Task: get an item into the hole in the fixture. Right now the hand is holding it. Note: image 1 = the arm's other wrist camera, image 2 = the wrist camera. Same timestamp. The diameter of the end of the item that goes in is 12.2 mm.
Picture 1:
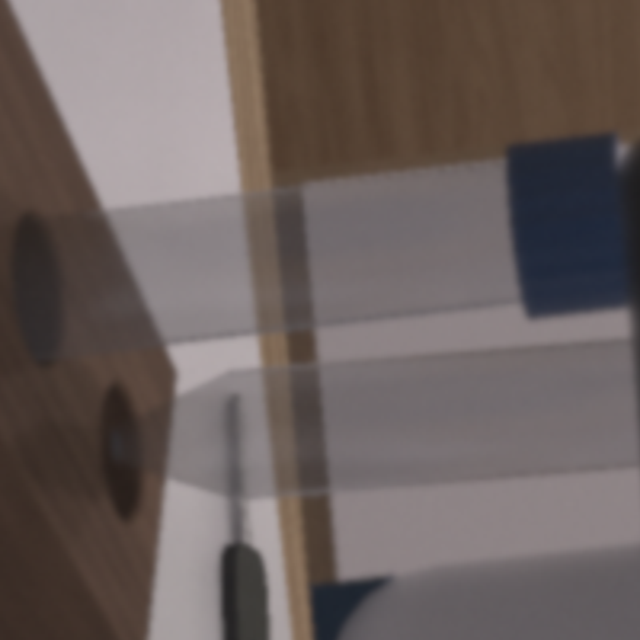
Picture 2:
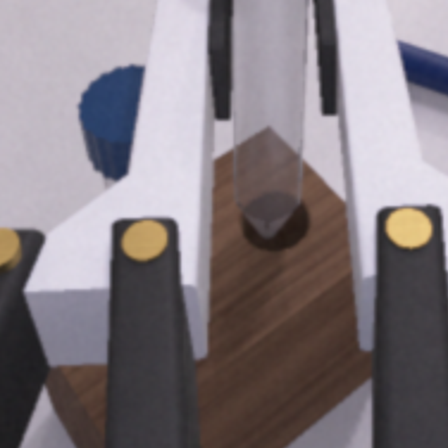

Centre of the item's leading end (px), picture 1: (116, 444)
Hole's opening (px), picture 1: (123, 451)
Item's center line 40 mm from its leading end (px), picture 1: (542, 410)
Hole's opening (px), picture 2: (275, 220)
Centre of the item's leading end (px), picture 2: (267, 231)
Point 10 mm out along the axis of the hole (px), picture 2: (273, 187)
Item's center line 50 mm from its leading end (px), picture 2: (269, 33)
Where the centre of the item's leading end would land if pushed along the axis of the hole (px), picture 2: (267, 232)
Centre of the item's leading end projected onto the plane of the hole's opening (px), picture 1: (113, 445)

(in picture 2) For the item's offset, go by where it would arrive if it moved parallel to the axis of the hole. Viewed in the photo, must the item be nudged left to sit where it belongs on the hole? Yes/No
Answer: No

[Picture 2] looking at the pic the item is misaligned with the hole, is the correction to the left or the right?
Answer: to the right

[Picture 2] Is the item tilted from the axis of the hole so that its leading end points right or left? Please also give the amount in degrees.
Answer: Left, 3°

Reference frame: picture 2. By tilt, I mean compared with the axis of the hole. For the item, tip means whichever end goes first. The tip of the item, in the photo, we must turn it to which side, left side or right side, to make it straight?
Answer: right

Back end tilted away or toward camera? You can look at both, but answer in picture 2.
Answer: away

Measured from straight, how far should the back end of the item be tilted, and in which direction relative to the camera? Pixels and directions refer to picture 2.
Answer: 2°, toward the camera

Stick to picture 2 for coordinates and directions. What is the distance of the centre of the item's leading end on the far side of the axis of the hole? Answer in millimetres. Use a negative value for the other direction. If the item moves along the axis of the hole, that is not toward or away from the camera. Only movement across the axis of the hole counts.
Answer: -2.5

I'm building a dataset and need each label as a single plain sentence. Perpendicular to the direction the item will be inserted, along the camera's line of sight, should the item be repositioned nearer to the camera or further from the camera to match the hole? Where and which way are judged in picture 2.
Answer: It should be repositioned further from the camera.

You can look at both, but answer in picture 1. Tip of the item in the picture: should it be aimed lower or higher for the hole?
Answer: lower

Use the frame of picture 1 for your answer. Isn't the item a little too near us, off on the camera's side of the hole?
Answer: Yes

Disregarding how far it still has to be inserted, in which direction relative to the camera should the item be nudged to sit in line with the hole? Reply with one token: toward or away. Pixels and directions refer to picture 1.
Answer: away
